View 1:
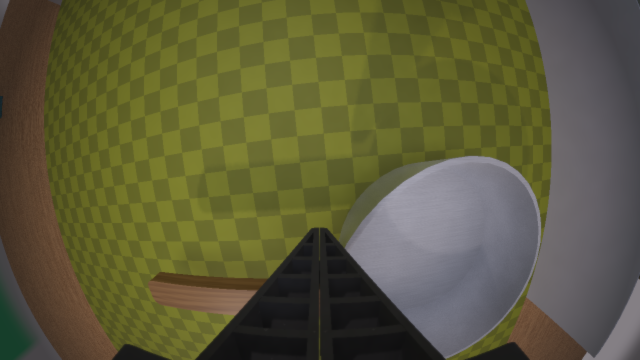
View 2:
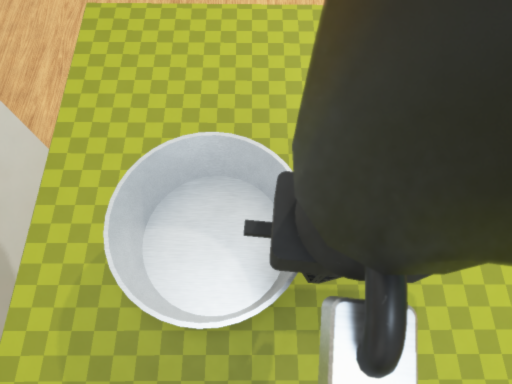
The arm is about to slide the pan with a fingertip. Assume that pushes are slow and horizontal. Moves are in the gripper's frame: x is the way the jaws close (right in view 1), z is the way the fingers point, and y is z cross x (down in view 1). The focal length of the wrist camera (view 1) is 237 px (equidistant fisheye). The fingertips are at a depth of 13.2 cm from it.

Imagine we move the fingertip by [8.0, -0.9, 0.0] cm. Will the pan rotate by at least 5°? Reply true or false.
true
